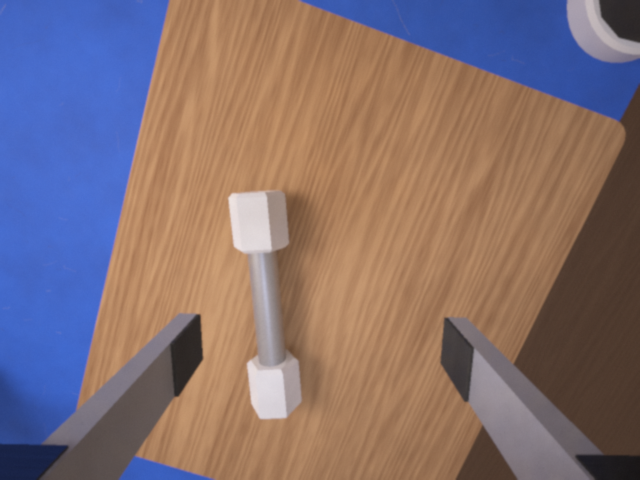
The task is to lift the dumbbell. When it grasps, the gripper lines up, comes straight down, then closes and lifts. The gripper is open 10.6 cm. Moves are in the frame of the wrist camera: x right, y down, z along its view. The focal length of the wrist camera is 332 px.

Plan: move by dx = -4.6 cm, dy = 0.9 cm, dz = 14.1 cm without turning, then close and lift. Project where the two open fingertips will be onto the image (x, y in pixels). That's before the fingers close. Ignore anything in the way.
(206, 299) and (328, 301)

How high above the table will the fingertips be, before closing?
1.4 cm

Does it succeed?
Yes.
